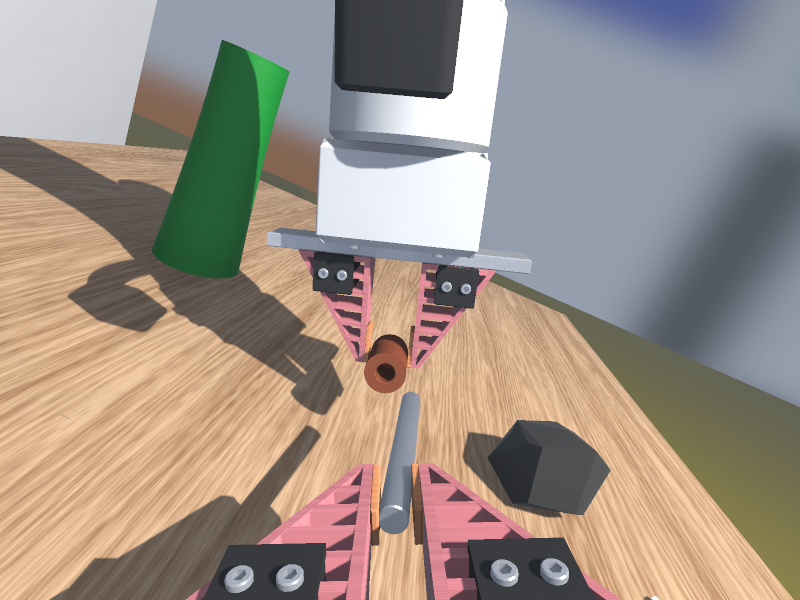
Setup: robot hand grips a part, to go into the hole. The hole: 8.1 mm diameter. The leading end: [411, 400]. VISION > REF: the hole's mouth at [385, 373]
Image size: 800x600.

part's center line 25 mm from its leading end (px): [406, 428]
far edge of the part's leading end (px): [409, 409]
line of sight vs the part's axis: 21.0°
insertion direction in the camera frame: [0.05, -0.17, 0.98]
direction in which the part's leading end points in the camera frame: [0.08, -0.14, 0.99]
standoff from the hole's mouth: 22.9 mm
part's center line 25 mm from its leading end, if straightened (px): [409, 431]
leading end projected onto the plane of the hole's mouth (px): [412, 378]
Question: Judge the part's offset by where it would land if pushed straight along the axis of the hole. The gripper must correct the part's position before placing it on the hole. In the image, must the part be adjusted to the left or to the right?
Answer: To the left
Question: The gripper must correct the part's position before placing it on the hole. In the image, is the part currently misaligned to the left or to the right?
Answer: To the right
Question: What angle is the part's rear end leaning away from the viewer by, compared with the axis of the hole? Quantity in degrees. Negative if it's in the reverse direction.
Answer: -1.6
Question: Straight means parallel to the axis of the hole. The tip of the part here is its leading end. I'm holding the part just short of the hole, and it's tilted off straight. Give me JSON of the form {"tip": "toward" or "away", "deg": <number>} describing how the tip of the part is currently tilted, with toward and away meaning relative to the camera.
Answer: {"tip": "away", "deg": 1.6}
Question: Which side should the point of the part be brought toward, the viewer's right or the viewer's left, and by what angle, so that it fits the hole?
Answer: The viewer's left, 2.3°
